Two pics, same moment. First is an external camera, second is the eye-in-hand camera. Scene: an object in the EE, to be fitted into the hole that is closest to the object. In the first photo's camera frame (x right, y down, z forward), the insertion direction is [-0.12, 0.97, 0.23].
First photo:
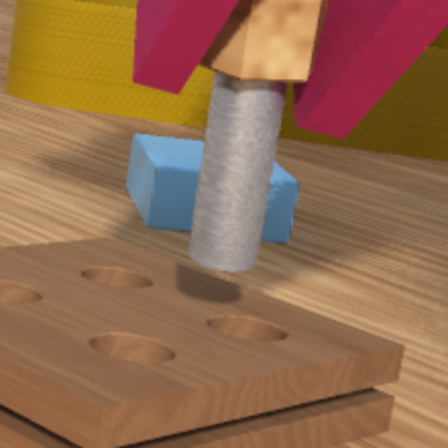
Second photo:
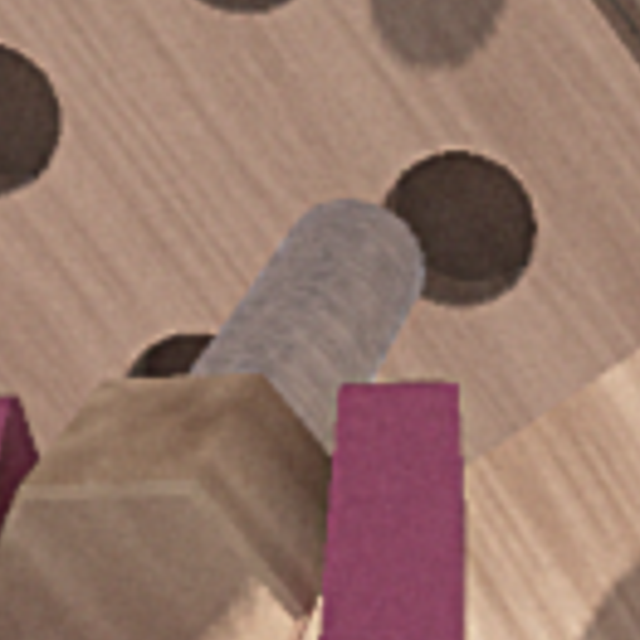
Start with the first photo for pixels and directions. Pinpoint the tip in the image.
[222, 256]
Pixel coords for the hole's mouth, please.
[247, 327]
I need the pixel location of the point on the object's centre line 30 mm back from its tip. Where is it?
[254, 52]
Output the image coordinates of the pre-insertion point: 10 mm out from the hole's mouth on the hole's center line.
[258, 260]
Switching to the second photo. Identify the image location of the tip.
[353, 265]
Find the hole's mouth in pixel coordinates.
[457, 228]
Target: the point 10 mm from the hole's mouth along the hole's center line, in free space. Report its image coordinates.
[430, 270]
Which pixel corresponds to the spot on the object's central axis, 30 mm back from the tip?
[197, 518]
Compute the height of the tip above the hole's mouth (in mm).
10.0 mm
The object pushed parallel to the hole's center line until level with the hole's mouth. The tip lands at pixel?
[385, 223]
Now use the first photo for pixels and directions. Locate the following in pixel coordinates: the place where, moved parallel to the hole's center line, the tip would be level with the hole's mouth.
[211, 323]
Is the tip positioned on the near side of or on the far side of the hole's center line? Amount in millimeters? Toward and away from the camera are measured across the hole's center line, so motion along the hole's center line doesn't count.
Near side, 1.3 mm
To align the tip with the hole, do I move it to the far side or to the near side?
Far side
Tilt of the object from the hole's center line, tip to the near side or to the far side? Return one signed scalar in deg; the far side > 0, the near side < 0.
10
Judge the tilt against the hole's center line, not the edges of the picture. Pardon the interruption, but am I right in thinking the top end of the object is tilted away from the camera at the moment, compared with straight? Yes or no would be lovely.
No
